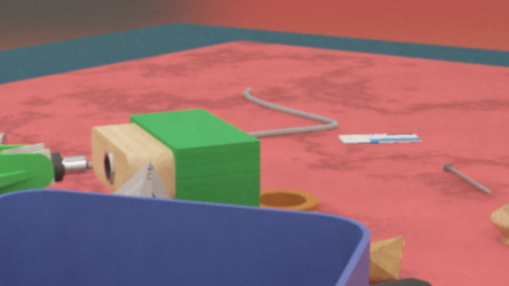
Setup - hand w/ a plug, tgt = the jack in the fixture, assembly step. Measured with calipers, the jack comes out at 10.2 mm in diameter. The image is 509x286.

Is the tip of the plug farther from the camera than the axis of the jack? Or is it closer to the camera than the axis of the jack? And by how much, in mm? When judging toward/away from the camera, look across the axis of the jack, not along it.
Can't tell exactly from this view: probably between 5.0 mm closer and 5.0 mm farther. I'd look again from closer, or from another side.
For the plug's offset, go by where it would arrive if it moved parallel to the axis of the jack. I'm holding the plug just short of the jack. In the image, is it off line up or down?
up
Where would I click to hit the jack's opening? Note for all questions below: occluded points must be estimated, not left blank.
(107, 166)
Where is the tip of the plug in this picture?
(86, 164)
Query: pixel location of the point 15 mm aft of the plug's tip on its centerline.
(58, 167)
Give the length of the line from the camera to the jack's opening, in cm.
51.8 cm
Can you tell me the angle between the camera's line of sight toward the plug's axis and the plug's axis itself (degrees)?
77.7°
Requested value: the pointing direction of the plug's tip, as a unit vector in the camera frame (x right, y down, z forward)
[0.98, -0.10, 0.17]
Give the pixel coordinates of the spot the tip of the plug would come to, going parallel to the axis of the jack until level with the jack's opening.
(106, 162)
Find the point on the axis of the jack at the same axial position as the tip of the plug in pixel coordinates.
(87, 169)
